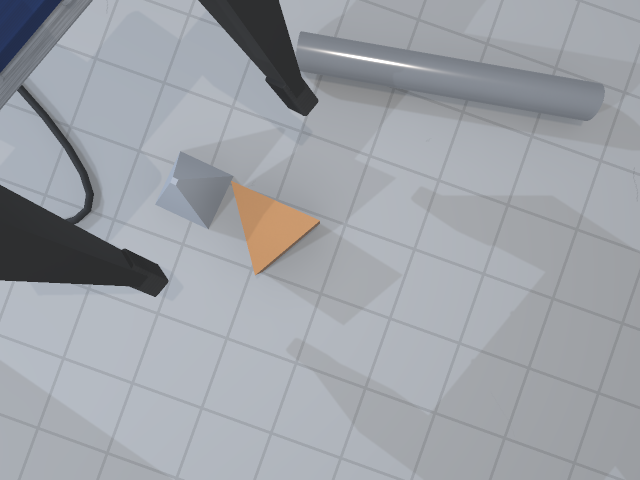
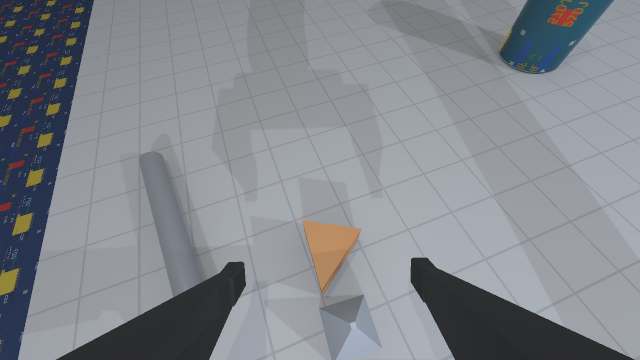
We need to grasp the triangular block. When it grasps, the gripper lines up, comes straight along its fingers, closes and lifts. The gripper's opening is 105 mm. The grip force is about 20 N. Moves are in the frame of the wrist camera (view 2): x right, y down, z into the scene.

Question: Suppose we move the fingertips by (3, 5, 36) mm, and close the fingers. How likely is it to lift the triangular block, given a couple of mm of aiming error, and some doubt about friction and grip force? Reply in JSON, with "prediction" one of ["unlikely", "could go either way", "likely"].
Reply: {"prediction": "likely"}

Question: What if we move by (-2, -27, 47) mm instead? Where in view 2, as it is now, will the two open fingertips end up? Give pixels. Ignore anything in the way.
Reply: (259, 220) and (387, 216)
